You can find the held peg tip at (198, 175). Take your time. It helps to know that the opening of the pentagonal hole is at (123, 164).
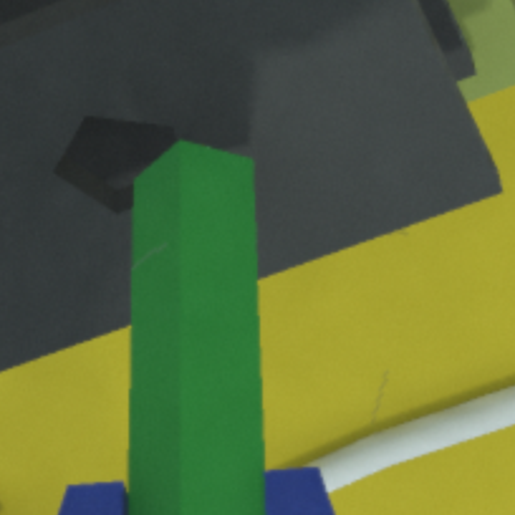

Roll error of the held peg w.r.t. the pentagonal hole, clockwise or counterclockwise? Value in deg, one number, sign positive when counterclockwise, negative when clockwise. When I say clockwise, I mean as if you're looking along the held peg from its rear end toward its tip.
-11
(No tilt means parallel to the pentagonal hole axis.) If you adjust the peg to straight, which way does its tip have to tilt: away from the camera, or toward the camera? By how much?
Away from the camera, 5 degrees
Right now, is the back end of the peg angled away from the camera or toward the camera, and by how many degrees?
Away from the camera, 5 degrees
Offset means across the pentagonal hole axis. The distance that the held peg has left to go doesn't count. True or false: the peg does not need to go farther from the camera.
False
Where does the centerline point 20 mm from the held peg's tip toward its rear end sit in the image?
(201, 357)
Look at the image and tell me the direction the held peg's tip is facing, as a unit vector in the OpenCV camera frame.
[-0.11, -0.83, 0.54]
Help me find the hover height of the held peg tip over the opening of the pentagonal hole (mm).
5.9 mm
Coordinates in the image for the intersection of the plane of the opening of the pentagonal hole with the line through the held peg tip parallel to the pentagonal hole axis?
(197, 132)
